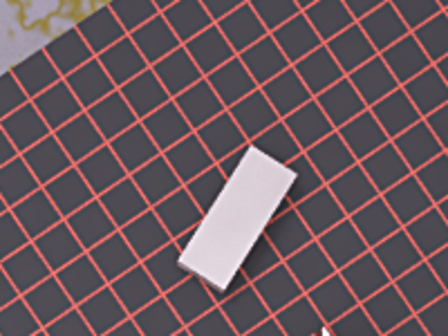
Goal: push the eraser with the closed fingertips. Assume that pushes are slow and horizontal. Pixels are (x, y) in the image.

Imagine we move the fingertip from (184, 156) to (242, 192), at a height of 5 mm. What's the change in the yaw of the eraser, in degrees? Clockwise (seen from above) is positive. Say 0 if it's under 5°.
24
